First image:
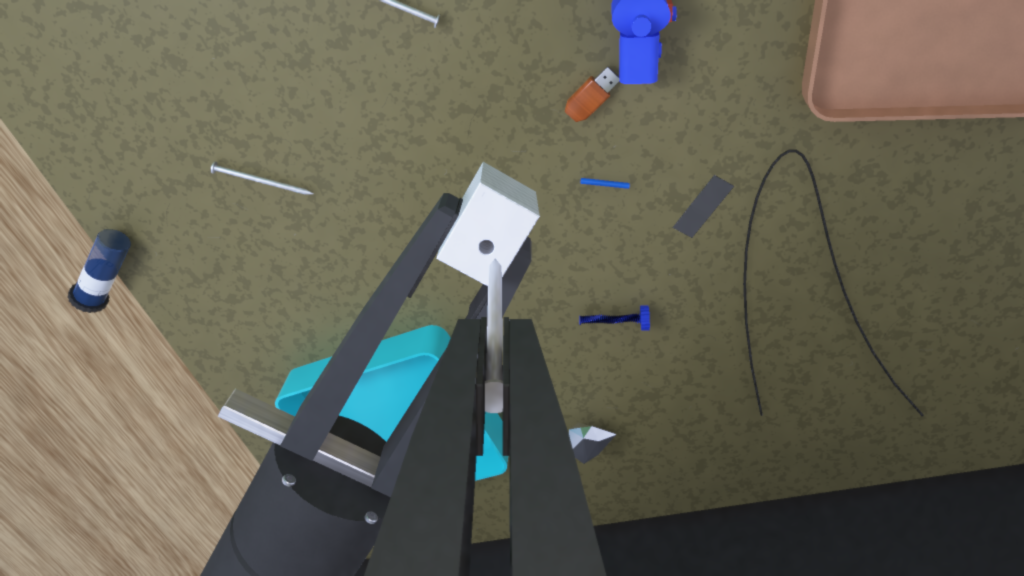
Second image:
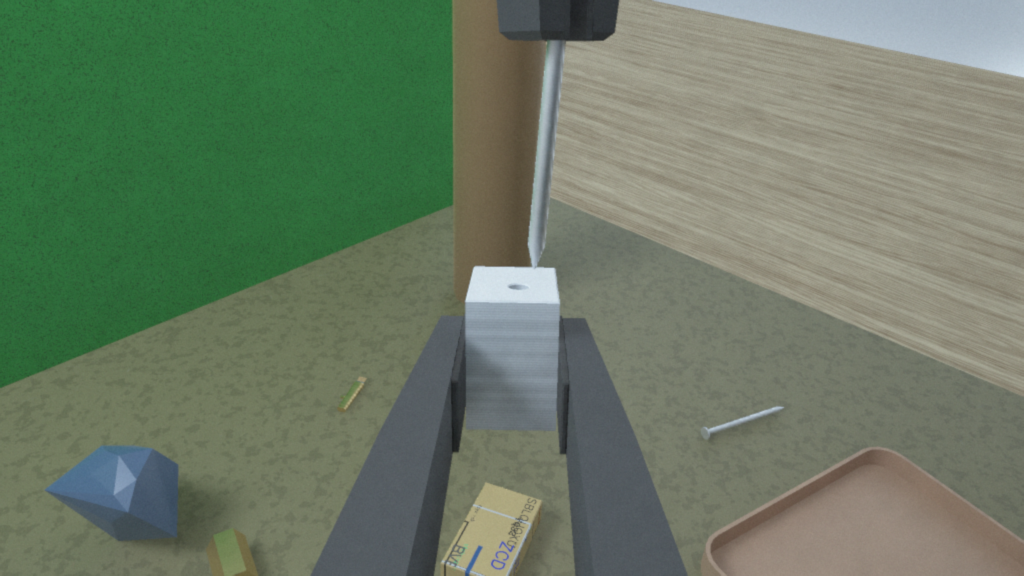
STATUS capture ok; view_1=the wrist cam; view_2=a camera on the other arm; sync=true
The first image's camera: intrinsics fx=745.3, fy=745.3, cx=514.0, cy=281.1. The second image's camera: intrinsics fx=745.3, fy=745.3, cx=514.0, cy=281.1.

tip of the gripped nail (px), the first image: [495, 259]
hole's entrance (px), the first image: [486, 247]
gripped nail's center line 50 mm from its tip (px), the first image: [494, 343]
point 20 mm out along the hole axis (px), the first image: [484, 268]
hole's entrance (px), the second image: [518, 286]
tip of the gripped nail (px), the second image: [534, 268]
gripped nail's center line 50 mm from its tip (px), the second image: [555, 55]
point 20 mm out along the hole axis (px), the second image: [520, 206]
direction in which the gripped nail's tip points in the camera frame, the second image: [-0.08, 0.92, 0.39]
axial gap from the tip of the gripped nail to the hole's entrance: 5 mm
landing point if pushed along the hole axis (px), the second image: [533, 287]
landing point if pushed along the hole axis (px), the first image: [495, 254]

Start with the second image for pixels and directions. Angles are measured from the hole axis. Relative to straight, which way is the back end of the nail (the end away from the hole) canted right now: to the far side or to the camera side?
Camera side

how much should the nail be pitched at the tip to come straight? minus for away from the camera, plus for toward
+5.8°

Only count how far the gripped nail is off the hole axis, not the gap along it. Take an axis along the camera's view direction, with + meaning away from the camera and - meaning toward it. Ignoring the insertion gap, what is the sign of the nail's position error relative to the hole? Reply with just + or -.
-

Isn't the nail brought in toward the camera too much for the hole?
Yes

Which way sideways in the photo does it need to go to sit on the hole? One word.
left

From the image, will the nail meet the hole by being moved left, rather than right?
Yes

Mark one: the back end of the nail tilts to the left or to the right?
right

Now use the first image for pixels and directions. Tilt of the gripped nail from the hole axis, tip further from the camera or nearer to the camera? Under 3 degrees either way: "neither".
nearer

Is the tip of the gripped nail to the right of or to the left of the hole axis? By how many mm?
right, 3 mm
